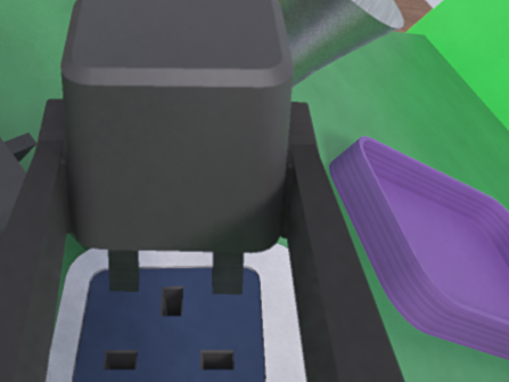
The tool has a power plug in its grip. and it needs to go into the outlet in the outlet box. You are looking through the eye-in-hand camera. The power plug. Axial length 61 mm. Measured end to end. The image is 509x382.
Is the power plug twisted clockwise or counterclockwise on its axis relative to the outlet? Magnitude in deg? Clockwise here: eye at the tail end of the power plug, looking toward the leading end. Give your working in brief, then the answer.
Across its leading end, its midline runs from x=113, y=251 to x=238, y=254
Matched to the outlet, that would run from x=113, y=249 to x=238, y=256
So it's rolled about 2° counterclockwise
Answer: counterclockwise, 2°
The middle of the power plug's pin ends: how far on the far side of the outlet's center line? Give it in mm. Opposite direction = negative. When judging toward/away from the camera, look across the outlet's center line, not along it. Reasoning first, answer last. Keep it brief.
Leading end at x=175, y=253, outlet at x=170, y=325
Gap along the axis ≈ 21.7 mm
Pushed straight in, it lands at x=184, y=322
Its miss has a component of 1.2 px away from the camera
Scale that way ≈ 3.4 px/mm
Offset = 1.2 / 3.4 = 0.4 mm
Answer: +0.4
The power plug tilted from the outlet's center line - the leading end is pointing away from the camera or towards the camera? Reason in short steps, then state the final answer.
If it were straight, the power plug would be seen about 46° from end-on
It's seen about 43° from end-on
Its tail end leans 46 - 43 = 3° towards the camera, so its leading end points away from the camera
Answer: away
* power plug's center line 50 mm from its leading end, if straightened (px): x=151, y=64
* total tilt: 6°
